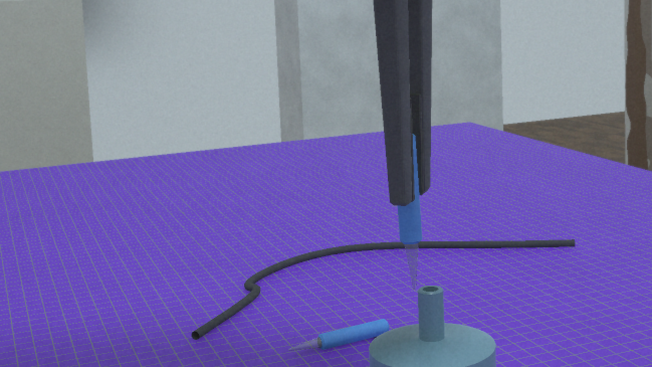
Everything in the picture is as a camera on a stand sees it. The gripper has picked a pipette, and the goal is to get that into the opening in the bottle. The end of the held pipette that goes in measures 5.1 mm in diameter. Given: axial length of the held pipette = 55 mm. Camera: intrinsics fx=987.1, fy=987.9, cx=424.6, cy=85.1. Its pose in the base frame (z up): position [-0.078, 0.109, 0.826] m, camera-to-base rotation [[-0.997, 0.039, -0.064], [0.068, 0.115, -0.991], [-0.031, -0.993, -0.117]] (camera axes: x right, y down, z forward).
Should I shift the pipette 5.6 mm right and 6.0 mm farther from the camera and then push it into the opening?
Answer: Not yet. Swing the pipette's back end 2 degrees right, pivoting on its lower end. Then make that move, and slide it straight in.

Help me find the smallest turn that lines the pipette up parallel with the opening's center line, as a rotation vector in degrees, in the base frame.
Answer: [-1, -2, 0]

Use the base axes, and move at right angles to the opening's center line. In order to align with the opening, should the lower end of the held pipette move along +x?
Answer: no

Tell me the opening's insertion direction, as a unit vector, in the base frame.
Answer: [0.00, 0.00, -1.00]

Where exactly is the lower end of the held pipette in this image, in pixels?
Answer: x=414, y=289

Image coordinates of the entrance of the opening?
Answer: x=430, y=289

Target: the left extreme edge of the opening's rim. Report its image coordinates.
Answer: x=422, y=289

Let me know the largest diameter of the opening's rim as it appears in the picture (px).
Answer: 16 px

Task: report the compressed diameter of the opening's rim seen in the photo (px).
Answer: 5 px

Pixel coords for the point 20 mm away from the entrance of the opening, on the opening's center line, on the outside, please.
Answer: x=428, y=234

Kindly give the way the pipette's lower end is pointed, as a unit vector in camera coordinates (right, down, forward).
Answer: [0.07, 0.99, 0.10]

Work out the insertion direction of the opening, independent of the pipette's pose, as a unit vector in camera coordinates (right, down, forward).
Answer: [0.03, 0.99, 0.12]

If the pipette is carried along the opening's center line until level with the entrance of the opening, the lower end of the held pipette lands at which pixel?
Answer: x=414, y=295

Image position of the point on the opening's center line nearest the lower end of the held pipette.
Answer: x=430, y=283

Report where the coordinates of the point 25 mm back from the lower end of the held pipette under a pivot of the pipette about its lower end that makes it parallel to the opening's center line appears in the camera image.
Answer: x=412, y=219
